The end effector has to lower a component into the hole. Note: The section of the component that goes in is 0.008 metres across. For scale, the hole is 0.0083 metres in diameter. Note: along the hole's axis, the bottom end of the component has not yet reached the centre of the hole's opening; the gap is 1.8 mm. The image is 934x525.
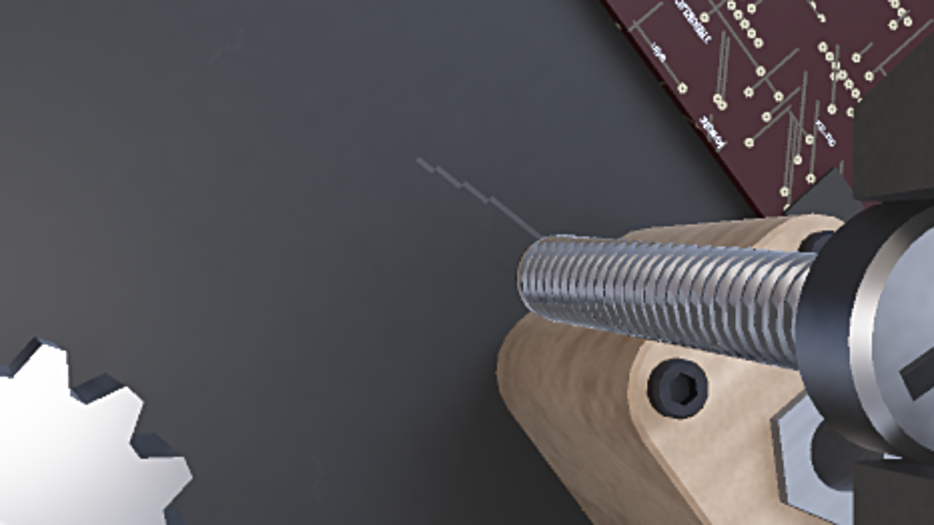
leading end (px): (552, 276)
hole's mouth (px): (847, 450)
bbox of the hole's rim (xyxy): [810, 408, 884, 492]
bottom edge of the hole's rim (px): (843, 492)
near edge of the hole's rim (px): (810, 446)
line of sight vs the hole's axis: 35 degrees
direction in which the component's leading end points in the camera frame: [-0.27, -0.08, 0.96]
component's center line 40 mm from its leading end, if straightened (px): (806, 272)
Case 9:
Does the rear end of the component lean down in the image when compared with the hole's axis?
yes
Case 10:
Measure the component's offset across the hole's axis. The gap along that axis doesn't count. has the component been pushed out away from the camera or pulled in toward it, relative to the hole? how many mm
pulled in toward the camera, 34 mm
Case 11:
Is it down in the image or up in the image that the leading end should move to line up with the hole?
down
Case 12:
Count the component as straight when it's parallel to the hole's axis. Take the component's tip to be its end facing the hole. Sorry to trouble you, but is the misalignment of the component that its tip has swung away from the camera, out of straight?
No
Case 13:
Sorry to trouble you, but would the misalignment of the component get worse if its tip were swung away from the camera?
No
